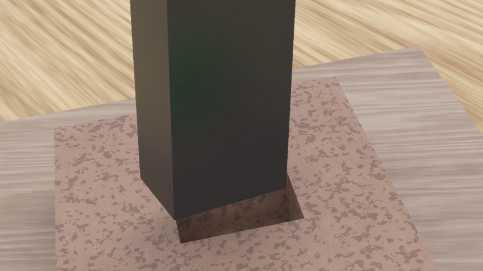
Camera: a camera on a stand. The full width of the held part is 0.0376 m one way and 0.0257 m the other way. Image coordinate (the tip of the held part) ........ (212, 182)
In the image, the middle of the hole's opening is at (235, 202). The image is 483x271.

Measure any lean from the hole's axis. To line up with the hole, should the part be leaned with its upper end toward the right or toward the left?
Its upper end should be leaned toward the left.

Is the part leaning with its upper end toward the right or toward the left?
Its upper end is leaning toward the right.

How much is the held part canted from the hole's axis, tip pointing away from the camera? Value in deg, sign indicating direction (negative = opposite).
-6

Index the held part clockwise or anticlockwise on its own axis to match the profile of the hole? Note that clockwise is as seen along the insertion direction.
clockwise

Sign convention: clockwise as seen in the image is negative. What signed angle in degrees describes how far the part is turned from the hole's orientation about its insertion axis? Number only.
18

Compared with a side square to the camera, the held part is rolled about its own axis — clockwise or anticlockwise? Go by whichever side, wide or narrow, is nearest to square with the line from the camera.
anticlockwise

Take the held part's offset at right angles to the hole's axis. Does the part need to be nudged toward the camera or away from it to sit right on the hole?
Away from it

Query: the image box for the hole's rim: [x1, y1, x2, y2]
[169, 165, 304, 243]

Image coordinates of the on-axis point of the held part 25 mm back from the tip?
(212, 111)

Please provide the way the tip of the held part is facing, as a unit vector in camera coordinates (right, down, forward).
[-0.02, 0.85, 0.52]

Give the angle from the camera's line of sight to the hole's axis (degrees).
49°

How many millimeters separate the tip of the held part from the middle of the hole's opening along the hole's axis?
11.0 mm

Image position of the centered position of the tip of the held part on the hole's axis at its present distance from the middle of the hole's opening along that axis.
(231, 176)

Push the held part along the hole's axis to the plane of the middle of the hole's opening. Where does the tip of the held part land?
(216, 209)
